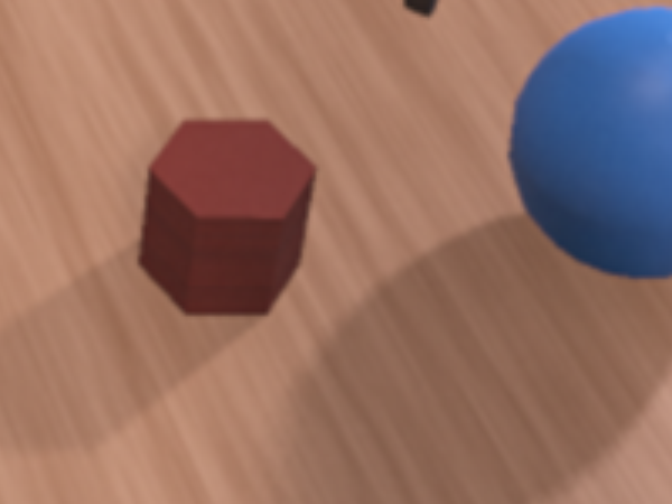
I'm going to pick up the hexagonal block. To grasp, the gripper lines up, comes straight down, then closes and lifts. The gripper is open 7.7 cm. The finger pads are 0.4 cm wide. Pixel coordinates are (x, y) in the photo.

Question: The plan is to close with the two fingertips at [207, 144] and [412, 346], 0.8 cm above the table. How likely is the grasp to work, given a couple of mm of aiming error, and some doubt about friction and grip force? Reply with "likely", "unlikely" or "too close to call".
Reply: too close to call
